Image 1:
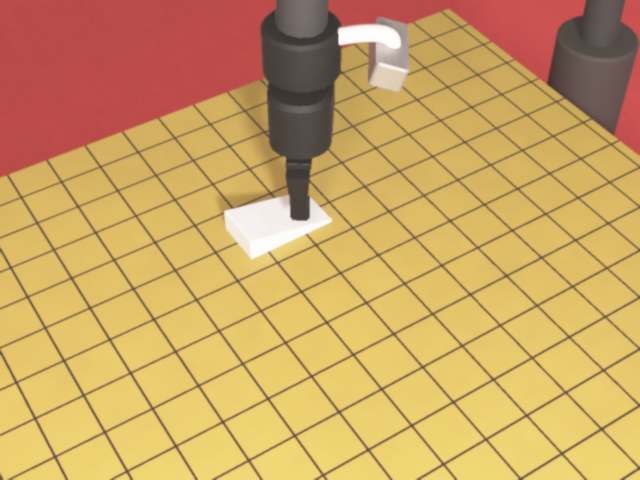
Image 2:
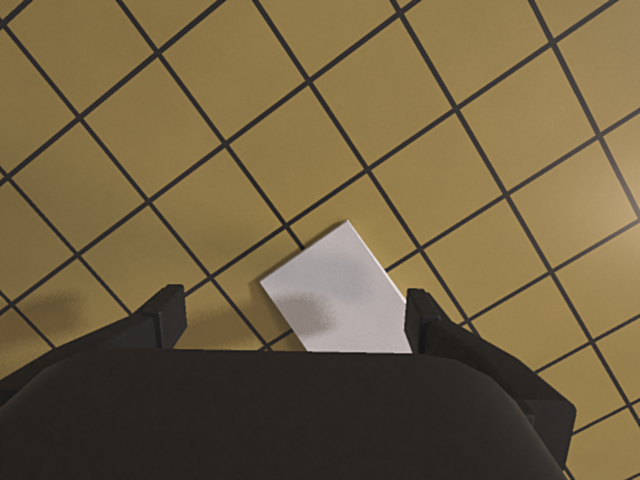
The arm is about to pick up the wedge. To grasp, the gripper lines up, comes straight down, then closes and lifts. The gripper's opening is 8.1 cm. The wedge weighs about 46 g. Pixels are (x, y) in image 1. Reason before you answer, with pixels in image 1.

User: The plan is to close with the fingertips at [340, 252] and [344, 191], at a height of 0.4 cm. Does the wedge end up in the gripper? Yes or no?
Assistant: Way in: clear.
Between the pads: nothing. They close 0.9 cm to the side of it.
Answer: No
